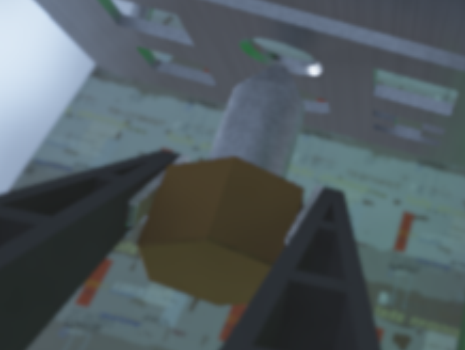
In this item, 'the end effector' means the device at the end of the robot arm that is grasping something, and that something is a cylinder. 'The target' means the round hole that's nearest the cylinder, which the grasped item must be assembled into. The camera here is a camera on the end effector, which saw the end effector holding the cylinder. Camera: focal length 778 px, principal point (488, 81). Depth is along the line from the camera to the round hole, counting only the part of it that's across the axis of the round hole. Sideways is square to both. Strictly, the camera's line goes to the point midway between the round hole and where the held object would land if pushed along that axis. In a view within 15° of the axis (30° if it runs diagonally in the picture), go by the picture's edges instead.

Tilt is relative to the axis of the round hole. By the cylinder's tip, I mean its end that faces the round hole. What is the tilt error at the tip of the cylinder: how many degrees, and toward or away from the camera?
21° away from the camera
